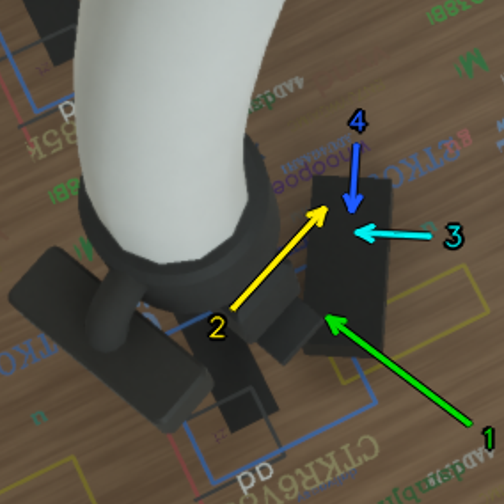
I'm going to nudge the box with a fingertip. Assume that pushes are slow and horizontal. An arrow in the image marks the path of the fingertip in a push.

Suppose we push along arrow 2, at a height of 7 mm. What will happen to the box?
It slides, and turns clockwise by about 25° (seen from above).
